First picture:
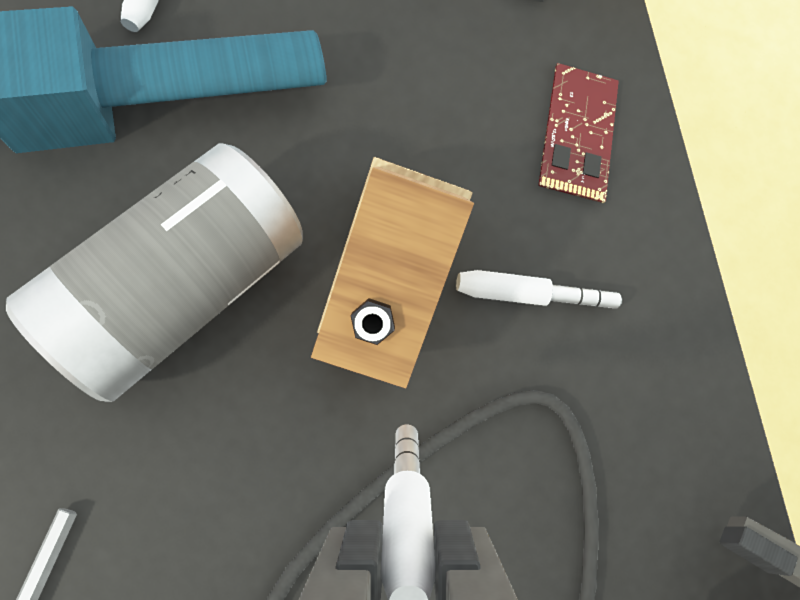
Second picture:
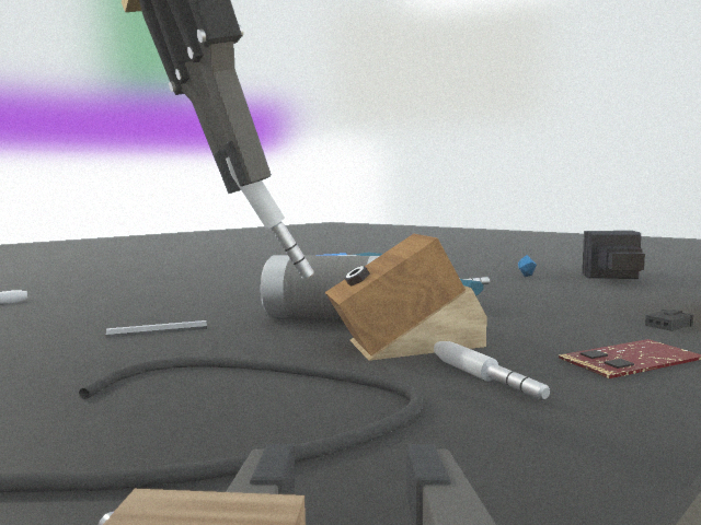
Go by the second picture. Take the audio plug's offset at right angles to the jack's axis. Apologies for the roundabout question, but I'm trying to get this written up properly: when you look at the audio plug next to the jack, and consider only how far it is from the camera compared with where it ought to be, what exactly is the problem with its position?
It's too close to the camera

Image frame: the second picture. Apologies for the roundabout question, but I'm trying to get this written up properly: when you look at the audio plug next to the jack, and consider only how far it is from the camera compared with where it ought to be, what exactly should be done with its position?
Move it farther from the camera

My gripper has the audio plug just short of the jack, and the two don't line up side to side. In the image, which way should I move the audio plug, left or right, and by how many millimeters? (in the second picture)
Right, 20.6 mm

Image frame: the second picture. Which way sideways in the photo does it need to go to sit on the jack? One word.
right
